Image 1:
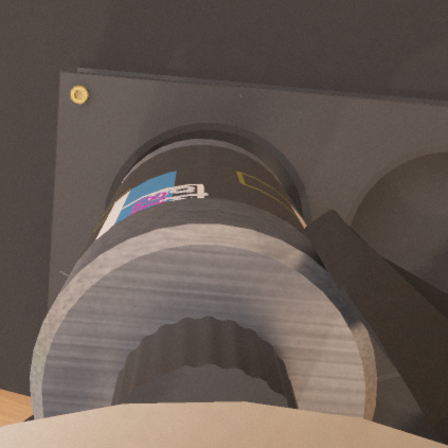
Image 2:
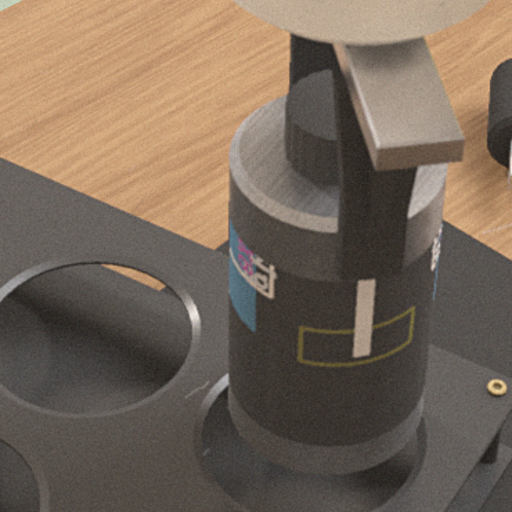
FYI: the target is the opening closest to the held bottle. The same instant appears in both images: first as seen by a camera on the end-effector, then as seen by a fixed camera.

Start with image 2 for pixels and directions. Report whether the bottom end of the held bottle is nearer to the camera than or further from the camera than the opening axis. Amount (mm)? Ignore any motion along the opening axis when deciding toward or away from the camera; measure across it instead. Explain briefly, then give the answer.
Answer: Image 2: leading end at [325, 403], opening at [310, 435]
Image 1: leading end at [200, 227], opening at [207, 226]
Let g be the gap along the axis, d the offset away from image 2's camera, and s the offset to the right in image 2
s ≈ 3.1 mm
In image 2 it looks 7.2 mm out along the axis: 0.64 g + 0.77 d = 7.2
In image 1 it looks -1.7 mm across the axis (right is positive): -0.94 d - 0.33 s = -1.7
Solving: g = 10.4 mm, d = 0.7 mm
Answer: Further, 0.7 mm
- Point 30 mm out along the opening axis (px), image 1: [209, 264]
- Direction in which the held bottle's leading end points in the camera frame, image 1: [0.00, -0.18, 0.98]
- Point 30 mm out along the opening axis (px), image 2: [314, 347]
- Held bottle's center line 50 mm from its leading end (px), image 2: [333, 247]
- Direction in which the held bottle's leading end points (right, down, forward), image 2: [-0.05, 0.76, 0.65]
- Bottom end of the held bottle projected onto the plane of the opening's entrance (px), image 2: [323, 433]
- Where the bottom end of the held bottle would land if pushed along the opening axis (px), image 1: [200, 216]
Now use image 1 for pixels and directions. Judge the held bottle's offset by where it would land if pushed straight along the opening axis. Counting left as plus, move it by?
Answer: -1.7 mm
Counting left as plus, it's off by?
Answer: 1.7 mm
